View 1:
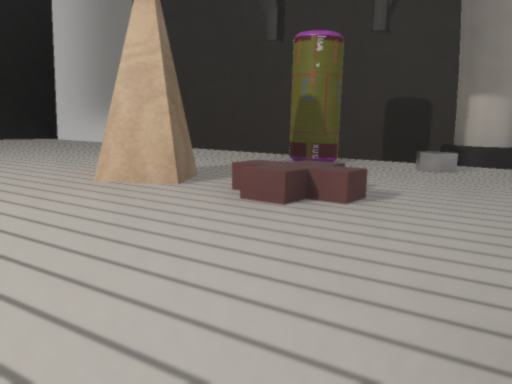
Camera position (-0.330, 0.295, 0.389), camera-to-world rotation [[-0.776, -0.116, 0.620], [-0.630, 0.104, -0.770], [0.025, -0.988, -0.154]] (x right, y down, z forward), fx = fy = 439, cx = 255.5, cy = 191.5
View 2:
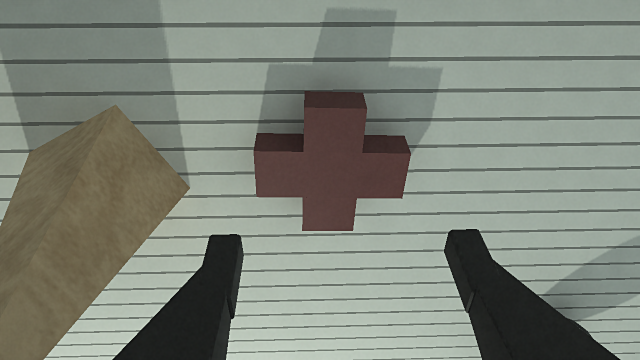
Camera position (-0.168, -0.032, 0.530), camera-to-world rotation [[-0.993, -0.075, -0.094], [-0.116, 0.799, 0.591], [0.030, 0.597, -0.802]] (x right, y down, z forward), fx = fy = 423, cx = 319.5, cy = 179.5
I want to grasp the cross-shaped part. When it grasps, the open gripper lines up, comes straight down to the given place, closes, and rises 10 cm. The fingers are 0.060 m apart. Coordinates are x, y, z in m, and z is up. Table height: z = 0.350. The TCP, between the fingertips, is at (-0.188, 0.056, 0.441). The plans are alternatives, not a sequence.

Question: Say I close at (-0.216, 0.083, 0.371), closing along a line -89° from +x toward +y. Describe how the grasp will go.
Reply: The fingers miss it, and close on air.

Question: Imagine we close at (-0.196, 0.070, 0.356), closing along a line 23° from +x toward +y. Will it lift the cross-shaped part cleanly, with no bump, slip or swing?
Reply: No.

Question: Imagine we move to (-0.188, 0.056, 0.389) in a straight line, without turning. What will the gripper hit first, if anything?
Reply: Nothing

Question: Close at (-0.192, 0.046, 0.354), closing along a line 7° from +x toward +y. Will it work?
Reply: No.

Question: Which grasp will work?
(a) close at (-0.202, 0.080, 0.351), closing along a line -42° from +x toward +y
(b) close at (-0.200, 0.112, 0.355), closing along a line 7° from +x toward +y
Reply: (b)
